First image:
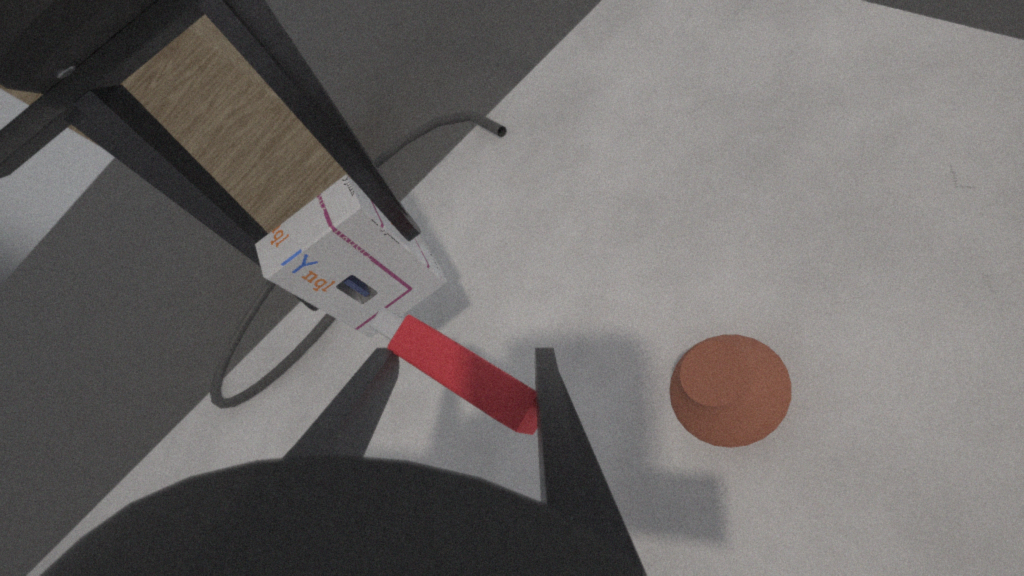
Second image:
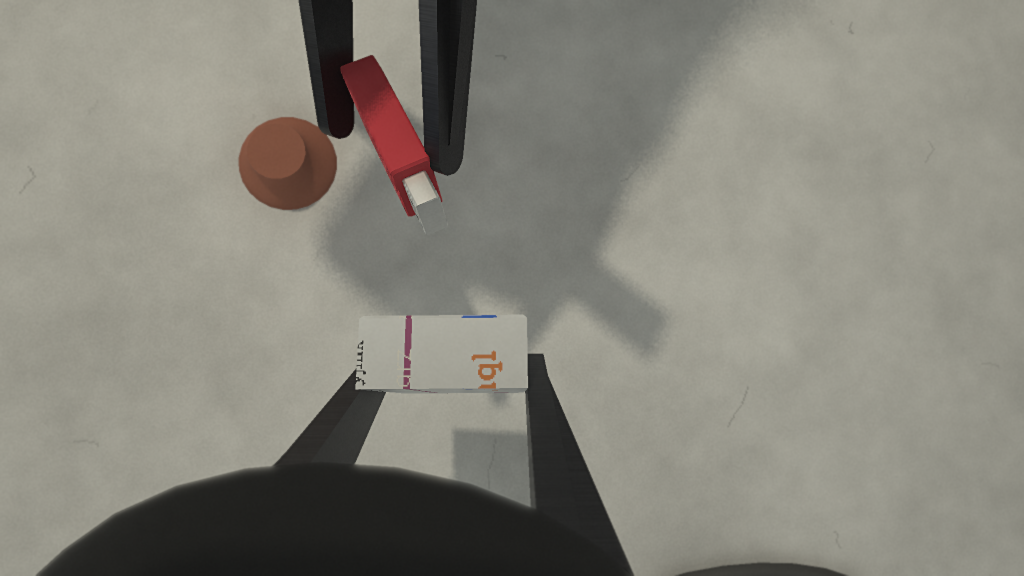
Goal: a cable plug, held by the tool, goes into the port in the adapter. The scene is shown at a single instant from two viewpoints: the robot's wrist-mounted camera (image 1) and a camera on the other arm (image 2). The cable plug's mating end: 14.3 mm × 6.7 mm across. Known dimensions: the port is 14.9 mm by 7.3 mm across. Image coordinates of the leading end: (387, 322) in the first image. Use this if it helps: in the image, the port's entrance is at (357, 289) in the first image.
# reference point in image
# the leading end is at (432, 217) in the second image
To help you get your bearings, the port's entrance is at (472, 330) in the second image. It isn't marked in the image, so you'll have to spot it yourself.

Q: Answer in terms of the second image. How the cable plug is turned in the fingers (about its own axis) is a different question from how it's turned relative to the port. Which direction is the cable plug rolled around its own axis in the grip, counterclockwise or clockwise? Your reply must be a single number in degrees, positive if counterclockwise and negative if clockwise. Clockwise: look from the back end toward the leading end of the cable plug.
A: 24.0
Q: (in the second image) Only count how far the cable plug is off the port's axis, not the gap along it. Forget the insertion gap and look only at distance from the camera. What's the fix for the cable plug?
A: Move it away from the camera.
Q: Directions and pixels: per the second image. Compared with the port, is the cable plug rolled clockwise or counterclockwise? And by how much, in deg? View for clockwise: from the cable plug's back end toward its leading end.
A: counterclockwise, 0.2°
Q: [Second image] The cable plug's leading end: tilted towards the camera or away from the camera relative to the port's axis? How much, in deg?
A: towards, 16.8°
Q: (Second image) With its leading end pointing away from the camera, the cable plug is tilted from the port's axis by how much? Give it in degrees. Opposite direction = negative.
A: -16.8
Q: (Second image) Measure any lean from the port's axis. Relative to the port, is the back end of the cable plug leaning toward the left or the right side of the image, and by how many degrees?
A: Toward the left side, 24.1 degrees
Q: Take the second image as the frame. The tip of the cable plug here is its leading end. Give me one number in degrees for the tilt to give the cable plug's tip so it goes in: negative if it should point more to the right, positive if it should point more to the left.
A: +24.1°
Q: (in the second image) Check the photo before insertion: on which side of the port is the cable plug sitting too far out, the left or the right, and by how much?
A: The left, 11.0 mm
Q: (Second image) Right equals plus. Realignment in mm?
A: 11.0 mm
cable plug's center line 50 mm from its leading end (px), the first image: (530, 412)
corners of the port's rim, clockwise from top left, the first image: (334, 286), (351, 273), (379, 292), (362, 304)
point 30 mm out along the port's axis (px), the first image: (384, 357)
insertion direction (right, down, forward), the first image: [-0.44, -0.69, 0.57]
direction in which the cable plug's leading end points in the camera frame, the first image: [-0.82, -0.44, 0.36]
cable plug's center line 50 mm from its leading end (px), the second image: (368, 90)
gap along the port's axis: 28.3 mm
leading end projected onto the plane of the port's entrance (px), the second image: (430, 325)
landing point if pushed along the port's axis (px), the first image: (359, 257)
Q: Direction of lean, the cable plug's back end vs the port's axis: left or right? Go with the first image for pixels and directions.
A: right
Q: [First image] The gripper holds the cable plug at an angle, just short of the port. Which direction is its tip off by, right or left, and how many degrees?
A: Left, 29.1 degrees
